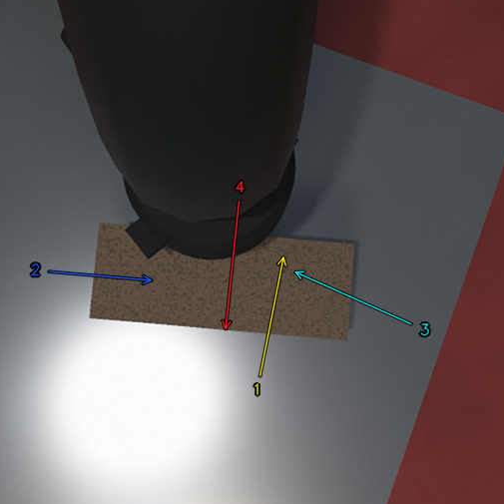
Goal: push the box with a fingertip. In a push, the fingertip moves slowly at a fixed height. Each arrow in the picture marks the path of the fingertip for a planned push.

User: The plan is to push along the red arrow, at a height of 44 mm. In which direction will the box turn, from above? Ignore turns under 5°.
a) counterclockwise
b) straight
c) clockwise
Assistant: c
